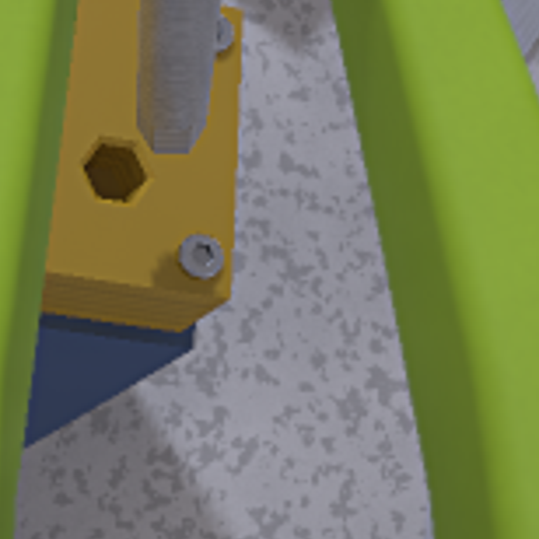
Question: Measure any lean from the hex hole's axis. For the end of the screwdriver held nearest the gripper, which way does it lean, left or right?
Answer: left
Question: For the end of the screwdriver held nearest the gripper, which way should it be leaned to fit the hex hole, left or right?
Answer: right
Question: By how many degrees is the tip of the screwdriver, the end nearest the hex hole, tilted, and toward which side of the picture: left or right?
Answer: 18° to the right
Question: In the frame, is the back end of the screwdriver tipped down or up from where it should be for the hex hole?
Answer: up
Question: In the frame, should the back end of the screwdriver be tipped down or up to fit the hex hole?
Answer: down
